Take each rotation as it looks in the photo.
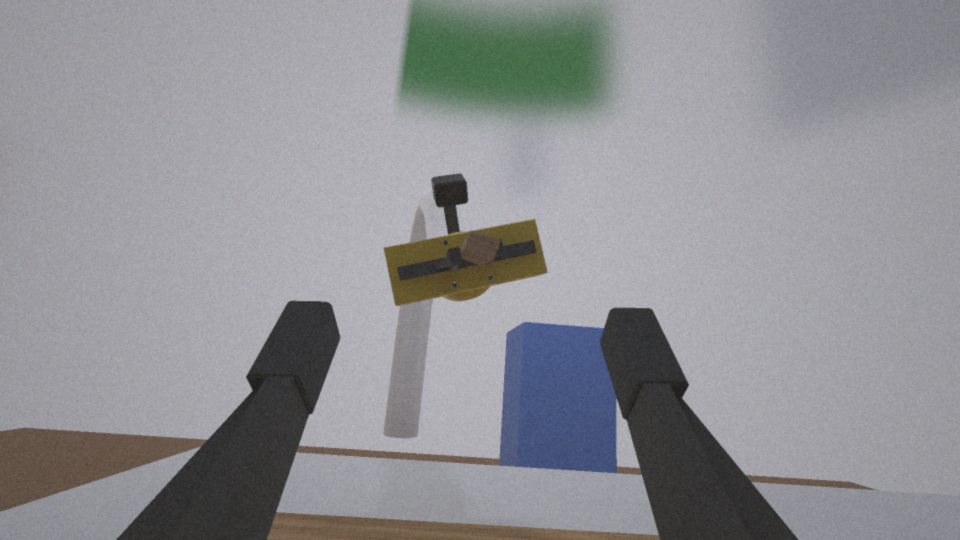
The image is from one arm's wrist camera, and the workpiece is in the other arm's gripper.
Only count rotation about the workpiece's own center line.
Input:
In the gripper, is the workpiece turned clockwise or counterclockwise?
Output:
Clockwise

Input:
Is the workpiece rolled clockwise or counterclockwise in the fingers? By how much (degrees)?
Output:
Clockwise, 30.9°
